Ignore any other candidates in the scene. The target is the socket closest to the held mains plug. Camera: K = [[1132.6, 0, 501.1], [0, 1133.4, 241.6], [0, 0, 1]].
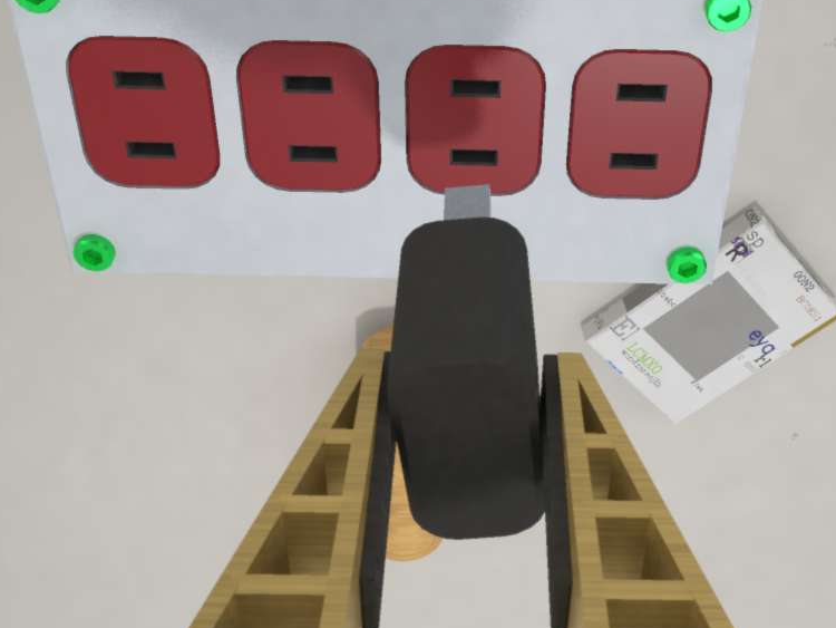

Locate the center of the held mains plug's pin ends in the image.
[472, 226]
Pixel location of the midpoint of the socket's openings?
[474, 123]
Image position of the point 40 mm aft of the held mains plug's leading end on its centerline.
[470, 419]
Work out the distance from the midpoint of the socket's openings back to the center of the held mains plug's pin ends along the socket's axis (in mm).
25.2 mm
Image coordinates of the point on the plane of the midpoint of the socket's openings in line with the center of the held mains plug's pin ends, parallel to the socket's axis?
[474, 137]
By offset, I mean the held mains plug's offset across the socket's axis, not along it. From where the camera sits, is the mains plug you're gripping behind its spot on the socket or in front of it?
Behind
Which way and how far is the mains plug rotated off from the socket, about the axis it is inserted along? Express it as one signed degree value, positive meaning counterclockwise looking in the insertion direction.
+7°
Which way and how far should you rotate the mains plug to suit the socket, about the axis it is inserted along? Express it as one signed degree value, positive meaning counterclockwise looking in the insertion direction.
-7°
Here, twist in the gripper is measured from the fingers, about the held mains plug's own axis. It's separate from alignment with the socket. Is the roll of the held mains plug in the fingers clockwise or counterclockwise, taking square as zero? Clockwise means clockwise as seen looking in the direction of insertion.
Counterclockwise
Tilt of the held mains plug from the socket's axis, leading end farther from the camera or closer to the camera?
Farther
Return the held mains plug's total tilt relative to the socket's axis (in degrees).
2°
